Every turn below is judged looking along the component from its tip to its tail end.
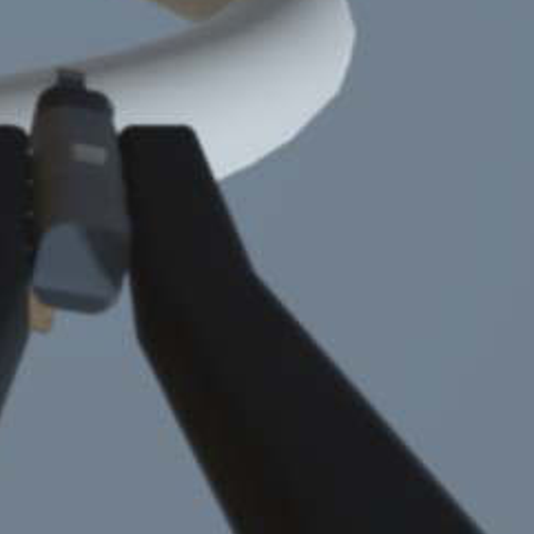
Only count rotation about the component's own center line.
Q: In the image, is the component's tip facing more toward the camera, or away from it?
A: Away

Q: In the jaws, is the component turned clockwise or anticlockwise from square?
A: Anticlockwise
